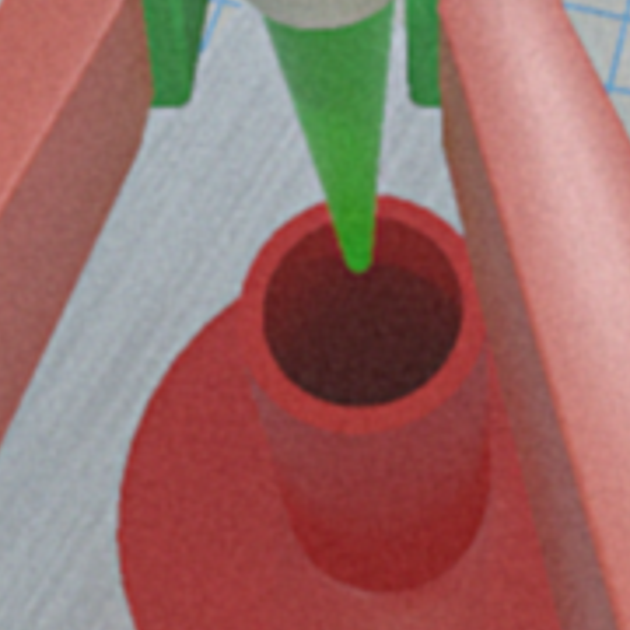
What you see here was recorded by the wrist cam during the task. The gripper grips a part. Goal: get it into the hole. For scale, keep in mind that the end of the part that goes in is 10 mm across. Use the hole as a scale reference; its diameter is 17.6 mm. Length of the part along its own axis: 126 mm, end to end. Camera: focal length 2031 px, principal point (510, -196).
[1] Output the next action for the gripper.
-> It's lined up and straight, so push it straight in.
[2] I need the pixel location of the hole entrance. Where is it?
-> (362, 309)
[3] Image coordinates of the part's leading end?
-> (358, 259)
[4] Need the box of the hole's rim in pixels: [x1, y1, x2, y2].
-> [261, 215, 463, 407]
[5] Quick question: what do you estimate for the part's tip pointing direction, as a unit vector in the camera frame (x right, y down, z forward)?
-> [-0.01, 0.58, 0.81]
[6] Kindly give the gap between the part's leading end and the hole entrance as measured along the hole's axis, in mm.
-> 7.9 mm
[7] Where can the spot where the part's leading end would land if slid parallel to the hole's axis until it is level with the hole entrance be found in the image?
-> (363, 296)
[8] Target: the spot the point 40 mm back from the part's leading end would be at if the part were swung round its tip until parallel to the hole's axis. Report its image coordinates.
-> (327, 24)
